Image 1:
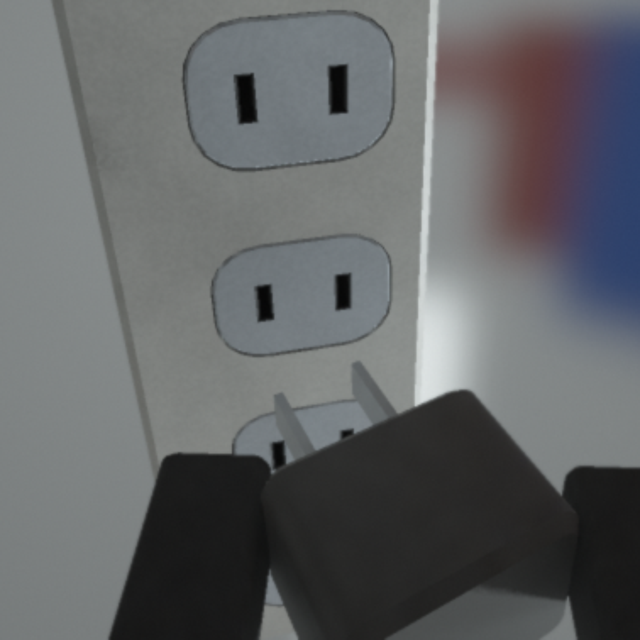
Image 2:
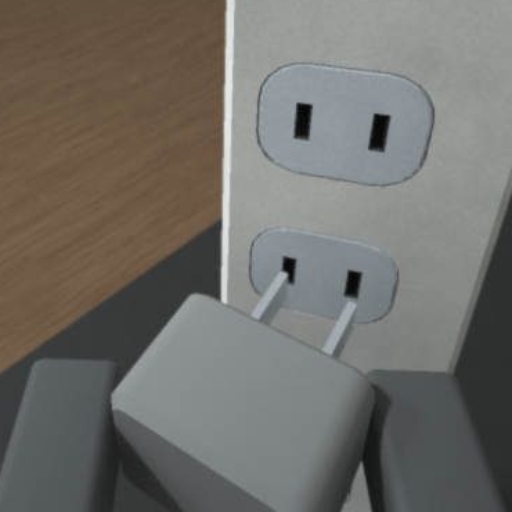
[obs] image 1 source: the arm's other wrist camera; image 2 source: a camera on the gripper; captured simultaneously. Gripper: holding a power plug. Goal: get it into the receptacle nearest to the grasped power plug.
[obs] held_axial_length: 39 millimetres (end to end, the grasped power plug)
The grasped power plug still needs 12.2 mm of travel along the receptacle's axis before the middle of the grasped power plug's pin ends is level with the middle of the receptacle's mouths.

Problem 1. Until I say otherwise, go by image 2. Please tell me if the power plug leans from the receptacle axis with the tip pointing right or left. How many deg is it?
16.0° right
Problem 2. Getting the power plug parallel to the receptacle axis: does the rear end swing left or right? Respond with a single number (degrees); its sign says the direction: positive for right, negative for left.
+16.0
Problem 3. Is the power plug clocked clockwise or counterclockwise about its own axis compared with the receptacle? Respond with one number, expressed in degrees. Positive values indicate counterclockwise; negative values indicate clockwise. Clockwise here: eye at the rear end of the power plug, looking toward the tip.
+0.7
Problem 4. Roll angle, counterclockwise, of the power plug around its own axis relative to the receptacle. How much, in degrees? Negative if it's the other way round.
+0.7
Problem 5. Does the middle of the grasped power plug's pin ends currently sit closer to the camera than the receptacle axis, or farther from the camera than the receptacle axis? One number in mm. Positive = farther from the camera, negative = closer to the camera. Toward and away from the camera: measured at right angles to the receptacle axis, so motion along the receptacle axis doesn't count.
-7.7
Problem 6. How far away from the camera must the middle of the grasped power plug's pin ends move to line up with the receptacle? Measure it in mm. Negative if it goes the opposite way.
+7.7
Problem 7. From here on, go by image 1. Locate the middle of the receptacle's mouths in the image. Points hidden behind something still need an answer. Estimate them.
(304, 297)
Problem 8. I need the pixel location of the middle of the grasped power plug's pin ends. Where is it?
(317, 391)
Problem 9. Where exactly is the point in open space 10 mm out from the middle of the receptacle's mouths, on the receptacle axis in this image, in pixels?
(313, 342)
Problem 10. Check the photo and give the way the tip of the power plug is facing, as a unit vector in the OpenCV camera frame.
[-0.45, -0.41, 0.80]
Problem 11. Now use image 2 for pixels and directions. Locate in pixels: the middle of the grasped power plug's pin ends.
(317, 298)
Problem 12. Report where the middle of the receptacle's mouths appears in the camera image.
(320, 277)
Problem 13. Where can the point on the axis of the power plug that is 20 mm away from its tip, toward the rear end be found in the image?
(265, 385)
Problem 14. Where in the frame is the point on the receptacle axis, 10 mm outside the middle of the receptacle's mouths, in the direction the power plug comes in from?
(314, 317)
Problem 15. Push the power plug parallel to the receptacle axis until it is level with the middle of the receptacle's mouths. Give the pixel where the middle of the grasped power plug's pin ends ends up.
(324, 249)
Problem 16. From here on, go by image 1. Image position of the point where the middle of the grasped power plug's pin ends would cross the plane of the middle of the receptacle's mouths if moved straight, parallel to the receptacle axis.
(305, 333)
